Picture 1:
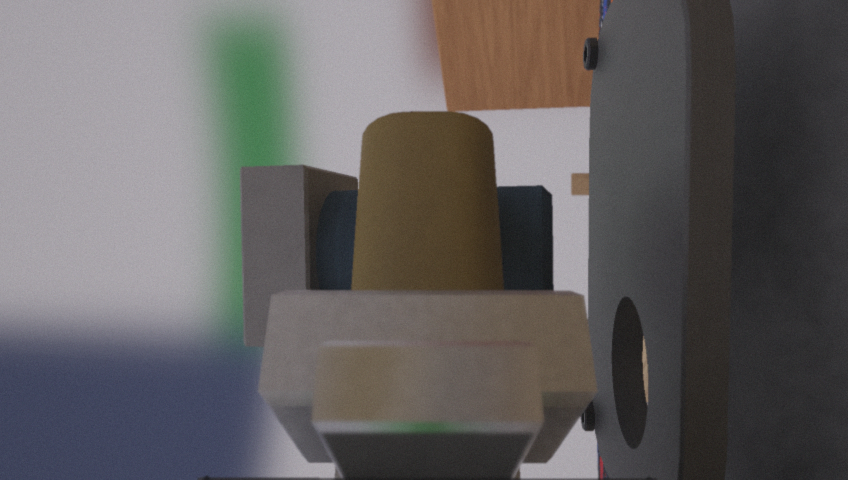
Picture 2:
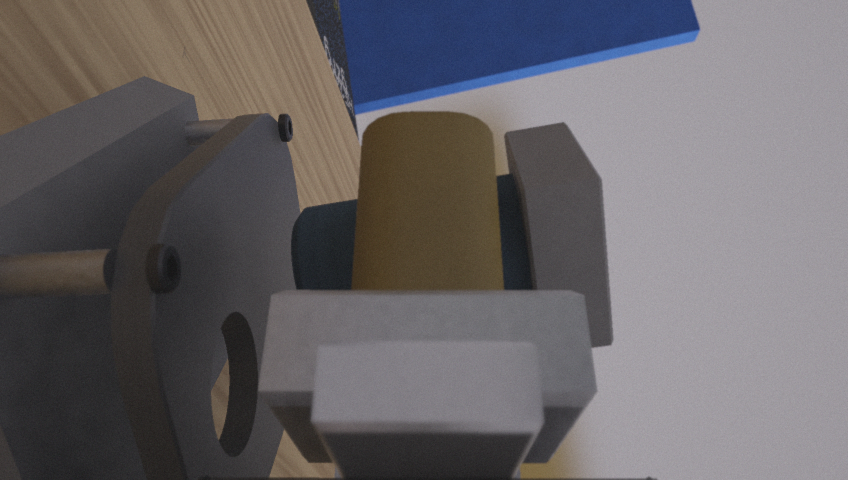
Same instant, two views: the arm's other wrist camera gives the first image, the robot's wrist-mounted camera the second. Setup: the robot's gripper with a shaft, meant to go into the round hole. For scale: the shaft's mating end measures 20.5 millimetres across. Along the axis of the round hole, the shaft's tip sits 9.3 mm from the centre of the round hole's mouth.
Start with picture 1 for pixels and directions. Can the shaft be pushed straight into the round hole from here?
No. Swing the shaft's rear end 7° closer to the camera, pivoting on its tip. Shift the shaft 17.7 mm down in the image and 7.3 mm closer to the camera. Then slide it straight in.
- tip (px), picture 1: (552, 250)
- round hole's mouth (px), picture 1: (627, 371)
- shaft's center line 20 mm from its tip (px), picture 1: (426, 251)
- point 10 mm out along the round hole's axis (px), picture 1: (556, 370)
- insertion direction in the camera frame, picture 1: [1.00, 0.00, -0.07]
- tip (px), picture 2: (308, 269)
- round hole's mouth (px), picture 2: (237, 382)
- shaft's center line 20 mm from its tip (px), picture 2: (428, 251)
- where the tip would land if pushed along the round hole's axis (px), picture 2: (253, 272)
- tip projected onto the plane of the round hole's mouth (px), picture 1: (613, 250)

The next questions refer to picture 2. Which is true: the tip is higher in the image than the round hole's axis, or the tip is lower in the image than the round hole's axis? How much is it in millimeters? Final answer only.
16.9 mm higher

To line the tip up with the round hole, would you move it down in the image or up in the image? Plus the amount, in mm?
16.9 mm down
